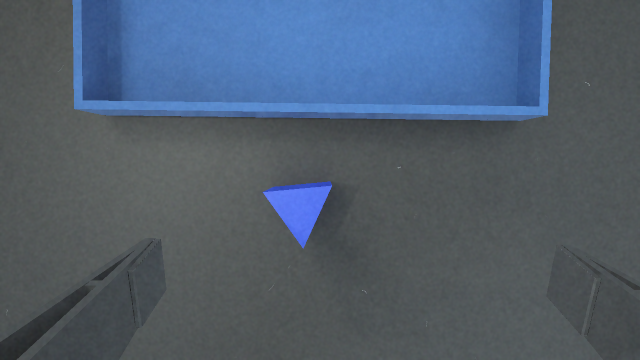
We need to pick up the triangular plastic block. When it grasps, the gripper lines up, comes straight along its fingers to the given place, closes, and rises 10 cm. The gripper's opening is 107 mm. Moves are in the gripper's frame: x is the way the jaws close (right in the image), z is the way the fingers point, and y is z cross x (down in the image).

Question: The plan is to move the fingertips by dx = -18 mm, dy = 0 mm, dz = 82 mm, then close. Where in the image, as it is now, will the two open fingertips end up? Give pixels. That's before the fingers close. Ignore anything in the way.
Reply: [189, 176] and [420, 180]

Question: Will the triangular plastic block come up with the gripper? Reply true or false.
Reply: true
